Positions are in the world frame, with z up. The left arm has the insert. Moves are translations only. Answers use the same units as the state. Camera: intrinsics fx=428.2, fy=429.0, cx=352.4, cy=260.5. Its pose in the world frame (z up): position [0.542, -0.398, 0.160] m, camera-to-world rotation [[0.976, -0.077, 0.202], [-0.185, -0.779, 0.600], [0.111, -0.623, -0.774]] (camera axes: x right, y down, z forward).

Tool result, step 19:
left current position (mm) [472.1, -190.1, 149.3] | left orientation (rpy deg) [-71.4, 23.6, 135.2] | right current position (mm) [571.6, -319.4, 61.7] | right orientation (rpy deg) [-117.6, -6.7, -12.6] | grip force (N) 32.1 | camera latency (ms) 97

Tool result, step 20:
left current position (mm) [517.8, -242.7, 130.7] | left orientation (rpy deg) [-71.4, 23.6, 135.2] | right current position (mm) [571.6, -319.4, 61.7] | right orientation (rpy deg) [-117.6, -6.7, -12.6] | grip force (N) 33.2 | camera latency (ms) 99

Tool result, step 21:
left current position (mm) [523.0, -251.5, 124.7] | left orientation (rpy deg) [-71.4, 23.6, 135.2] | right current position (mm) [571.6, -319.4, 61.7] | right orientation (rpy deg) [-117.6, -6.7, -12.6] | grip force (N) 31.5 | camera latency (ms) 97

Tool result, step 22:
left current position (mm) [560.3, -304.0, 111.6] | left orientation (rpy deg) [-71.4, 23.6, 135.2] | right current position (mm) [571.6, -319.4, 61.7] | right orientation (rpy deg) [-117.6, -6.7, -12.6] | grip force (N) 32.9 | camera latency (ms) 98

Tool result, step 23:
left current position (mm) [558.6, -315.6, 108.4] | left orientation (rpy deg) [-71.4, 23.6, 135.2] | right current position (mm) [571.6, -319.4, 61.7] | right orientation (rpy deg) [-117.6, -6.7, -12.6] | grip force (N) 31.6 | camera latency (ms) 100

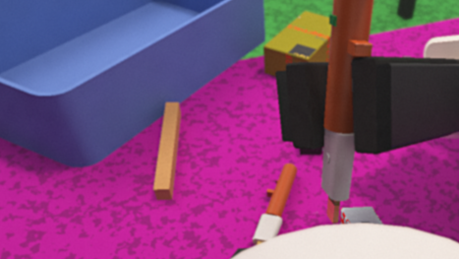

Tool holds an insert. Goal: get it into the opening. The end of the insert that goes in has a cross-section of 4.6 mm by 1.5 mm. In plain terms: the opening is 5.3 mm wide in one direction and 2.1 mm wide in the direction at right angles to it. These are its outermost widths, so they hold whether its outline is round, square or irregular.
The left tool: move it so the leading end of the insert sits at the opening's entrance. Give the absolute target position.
[568.1, -316.5, 106.0]
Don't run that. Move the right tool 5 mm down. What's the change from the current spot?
[0.0, 0.0, -5.0]
